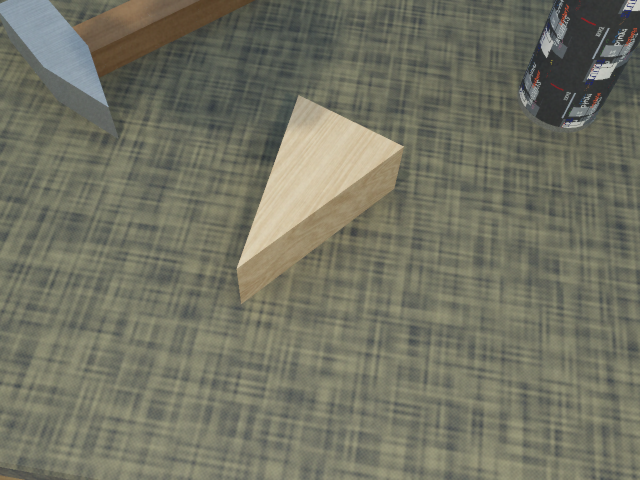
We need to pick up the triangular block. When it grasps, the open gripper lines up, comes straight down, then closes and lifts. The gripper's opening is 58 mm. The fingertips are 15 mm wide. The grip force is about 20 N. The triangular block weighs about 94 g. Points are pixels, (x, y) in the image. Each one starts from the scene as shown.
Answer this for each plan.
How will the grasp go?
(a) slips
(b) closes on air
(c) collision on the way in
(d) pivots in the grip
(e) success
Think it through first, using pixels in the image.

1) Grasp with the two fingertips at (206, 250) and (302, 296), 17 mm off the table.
Way in: clear.
The fingers overlap it by 24 mm from their tips.
Width at the pads: 12 mm
Once gripped, the pads press on it about 15° from head-on.
Weight: about 94 g
Center of mass: (314, 186), 62 mm horizontally from the middle of where it's gripped
The pads can hold that.
Answer: e

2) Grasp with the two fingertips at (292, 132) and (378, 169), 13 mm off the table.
Way in: a finger hits the triangular block at (384, 150).
Answer: c

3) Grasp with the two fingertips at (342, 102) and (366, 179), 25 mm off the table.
Way in: a finger hits the triangular block at (378, 166).
Answer: c

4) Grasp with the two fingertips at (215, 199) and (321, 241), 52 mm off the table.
Way in: clear.
Between the pads: nothing. They close 12 mm short of it.
Answer: b

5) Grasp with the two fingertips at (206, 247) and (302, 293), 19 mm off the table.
Way in: clear.
The fingers overlap it by 22 mm from their tips.
Width at the pads: 12 mm
Once gripped, the pads press on it about 15° from head-on.
Weight: about 94 g
Center of mass: (314, 186), 62 mm horizontally from the middle of where it's gripped
The pads can hold that.
Answer: e

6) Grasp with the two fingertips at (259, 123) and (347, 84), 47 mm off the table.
Way in: clear.
Between the pads: nothing. They close 6 mm short of it.
Answer: b
